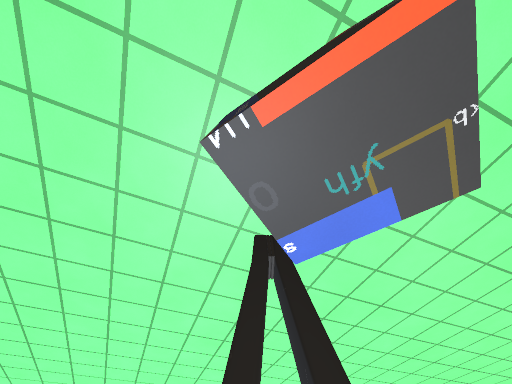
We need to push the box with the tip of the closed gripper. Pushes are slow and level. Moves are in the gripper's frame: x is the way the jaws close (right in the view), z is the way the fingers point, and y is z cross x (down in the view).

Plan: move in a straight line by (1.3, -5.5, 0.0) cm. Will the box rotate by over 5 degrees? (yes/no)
no

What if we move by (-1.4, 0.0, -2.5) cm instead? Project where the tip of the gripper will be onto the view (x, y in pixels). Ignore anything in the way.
(250, 275)
